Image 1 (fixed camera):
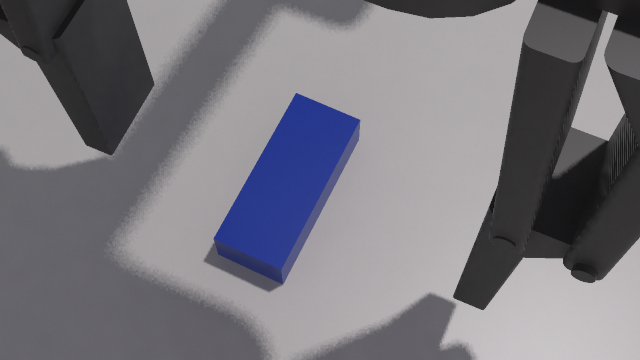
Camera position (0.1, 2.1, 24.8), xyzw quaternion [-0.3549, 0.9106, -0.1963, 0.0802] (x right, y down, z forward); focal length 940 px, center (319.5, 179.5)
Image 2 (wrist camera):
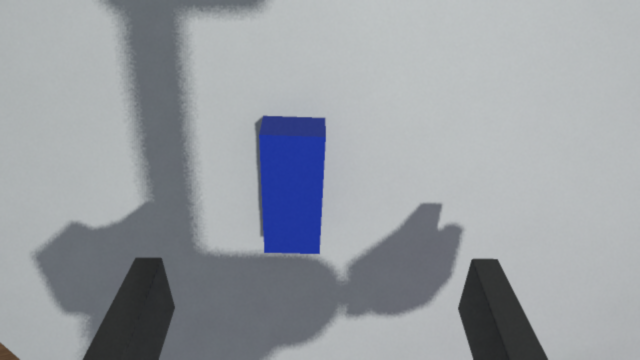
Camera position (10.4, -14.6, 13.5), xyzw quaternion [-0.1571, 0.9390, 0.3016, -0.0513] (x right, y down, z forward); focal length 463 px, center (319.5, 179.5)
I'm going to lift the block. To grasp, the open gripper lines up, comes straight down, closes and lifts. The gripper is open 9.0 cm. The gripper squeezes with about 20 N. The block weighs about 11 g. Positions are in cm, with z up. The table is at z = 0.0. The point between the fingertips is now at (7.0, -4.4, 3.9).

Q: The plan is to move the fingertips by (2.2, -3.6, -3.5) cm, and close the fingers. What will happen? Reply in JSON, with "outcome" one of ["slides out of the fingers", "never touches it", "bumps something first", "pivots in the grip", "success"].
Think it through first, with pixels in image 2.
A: Open fingertips: (143, 108) and (430, 109)
Their height above the table: 0.4 cm
Way in: clear.
The fingers overlap it by 0.8 cm from their tips.
Width at the pads: 1.9 cm
Once gripped, the pads press on it head-on.
Weight: about 11 g
Center of mass: (293, 189), 2.3 cm horizontally from the middle of where it's gripped
The pads can hold that.
Answer: {"outcome": "success"}
